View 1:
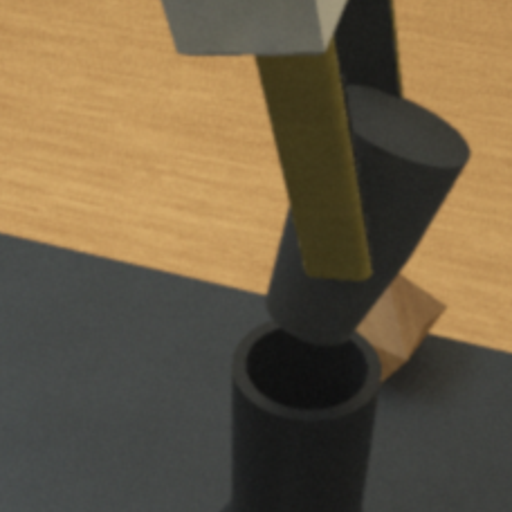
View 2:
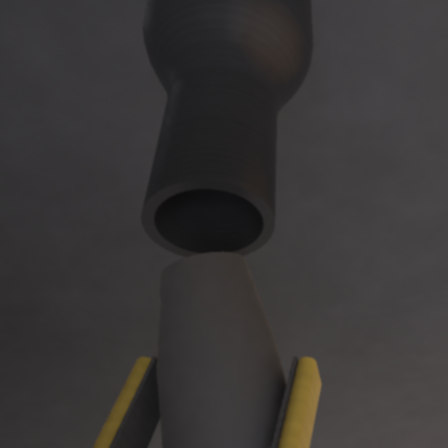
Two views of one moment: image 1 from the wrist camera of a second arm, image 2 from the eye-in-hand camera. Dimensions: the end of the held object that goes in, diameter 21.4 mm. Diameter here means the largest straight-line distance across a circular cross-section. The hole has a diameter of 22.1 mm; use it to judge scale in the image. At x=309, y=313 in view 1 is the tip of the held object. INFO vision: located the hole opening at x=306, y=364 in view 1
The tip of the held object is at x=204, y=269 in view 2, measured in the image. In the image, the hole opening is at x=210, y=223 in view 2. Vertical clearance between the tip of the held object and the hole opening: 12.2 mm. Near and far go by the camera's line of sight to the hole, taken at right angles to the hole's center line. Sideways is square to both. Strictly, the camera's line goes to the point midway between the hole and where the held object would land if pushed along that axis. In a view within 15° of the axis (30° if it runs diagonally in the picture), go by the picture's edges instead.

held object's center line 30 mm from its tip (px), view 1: x=380, y=167
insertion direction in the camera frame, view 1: [-0.01, 0.77, 0.64]
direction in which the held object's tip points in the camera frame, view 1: [-0.32, 0.76, 0.57]
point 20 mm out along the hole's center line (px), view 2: x=201, y=302
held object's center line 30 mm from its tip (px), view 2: x=229, y=419
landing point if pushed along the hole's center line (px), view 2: x=210, y=223
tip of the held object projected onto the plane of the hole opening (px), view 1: x=305, y=364
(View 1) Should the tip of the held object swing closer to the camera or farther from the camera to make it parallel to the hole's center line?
farther
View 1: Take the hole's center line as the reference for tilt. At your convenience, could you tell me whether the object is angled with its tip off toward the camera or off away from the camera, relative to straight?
Toward
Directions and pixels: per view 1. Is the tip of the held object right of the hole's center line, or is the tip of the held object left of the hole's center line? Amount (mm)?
left, 0.2 mm
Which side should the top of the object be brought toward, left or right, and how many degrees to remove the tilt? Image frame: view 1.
Left, 18°
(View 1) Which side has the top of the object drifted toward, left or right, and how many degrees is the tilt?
Right, 18°
